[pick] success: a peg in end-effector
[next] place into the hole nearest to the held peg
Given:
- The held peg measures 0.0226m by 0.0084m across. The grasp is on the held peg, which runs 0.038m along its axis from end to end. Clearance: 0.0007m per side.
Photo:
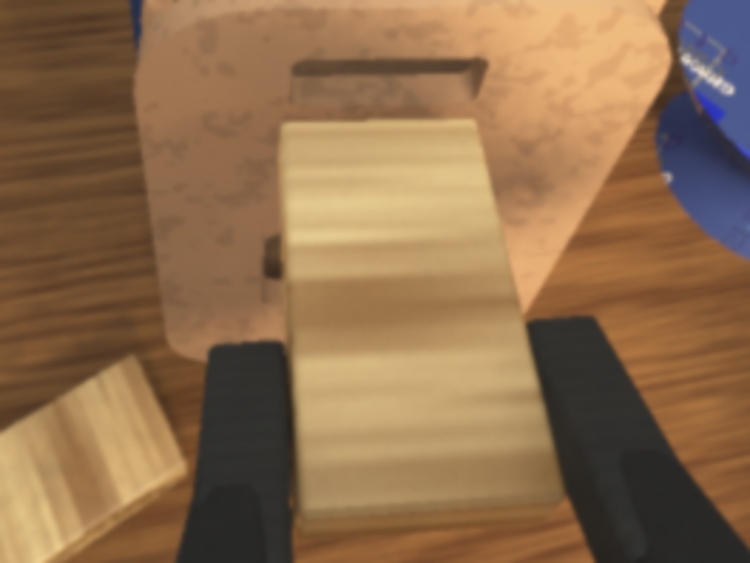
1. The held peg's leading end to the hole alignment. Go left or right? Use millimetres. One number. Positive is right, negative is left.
2.4
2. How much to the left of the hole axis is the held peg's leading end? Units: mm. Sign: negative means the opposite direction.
2.4
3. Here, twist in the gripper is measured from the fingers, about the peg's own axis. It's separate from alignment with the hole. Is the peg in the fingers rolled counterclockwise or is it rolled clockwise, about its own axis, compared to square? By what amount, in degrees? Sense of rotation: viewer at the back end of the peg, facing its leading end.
5 degrees clockwise
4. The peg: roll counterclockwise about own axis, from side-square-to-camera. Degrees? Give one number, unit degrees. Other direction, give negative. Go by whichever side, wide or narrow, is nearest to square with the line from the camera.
-12
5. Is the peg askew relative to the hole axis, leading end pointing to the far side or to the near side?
far side
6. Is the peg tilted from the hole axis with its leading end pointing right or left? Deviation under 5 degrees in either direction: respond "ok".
ok
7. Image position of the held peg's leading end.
(375, 137)
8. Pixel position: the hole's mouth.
(387, 82)
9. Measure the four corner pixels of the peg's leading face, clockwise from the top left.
(285, 121), (470, 118), (458, 152), (282, 156)
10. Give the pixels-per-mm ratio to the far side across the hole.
4.7
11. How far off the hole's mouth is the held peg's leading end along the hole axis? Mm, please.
7.2 mm
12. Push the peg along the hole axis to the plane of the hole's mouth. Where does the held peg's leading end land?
(368, 86)
